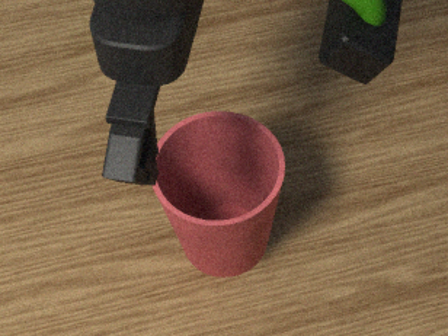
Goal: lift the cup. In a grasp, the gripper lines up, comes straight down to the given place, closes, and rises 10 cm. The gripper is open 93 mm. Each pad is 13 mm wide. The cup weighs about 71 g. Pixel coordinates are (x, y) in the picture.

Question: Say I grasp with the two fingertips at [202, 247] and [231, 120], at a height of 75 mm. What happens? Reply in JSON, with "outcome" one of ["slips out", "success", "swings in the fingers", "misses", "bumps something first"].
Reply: {"outcome": "success"}
